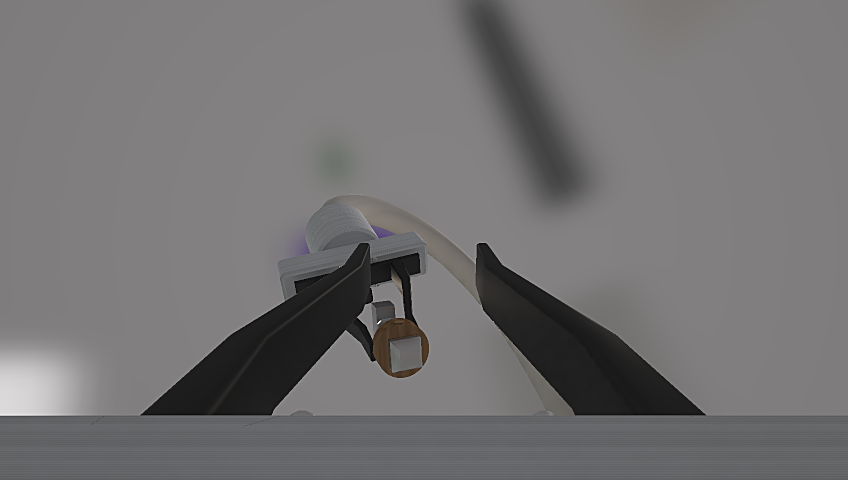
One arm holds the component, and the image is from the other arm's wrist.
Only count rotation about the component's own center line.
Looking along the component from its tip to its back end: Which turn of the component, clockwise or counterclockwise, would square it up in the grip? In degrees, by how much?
Counterclockwise, 6°
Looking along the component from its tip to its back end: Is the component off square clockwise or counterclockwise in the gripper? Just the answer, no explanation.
Clockwise
